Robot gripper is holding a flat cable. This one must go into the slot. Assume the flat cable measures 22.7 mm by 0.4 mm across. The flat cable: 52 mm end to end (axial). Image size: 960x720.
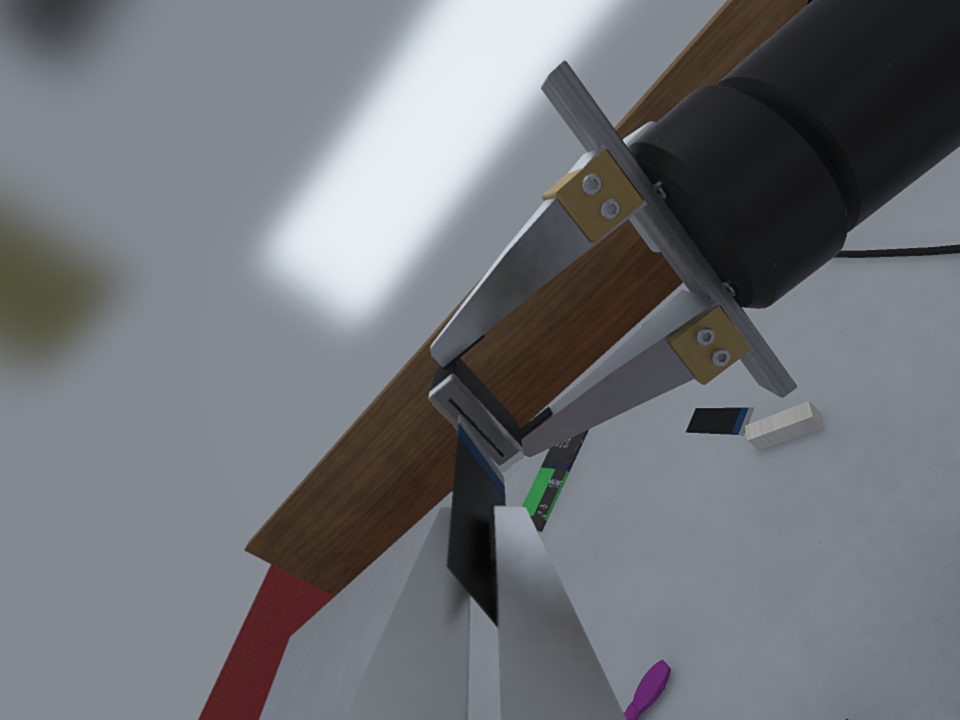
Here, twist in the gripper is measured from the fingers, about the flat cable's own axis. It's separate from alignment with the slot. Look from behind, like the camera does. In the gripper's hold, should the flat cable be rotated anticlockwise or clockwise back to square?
It should be rotated clockwise by 31 degrees.
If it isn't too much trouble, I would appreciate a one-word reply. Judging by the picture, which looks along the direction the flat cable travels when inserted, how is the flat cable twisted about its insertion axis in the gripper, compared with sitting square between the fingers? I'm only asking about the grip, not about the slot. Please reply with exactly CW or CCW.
CCW
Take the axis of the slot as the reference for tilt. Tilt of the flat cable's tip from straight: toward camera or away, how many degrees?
Toward, 5°
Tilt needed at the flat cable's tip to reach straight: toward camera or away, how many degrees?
Away, 5°
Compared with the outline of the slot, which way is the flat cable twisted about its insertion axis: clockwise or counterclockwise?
It's twisted clockwise.
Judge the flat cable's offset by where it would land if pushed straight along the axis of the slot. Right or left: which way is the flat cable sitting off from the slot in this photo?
right
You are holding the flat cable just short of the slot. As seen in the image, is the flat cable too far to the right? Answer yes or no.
Yes
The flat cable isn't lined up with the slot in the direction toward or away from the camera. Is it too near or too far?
Too far
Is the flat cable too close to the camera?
No.
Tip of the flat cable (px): [481, 447]
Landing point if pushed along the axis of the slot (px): [481, 433]
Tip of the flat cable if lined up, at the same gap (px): [476, 442]
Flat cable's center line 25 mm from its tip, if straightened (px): [482, 500]
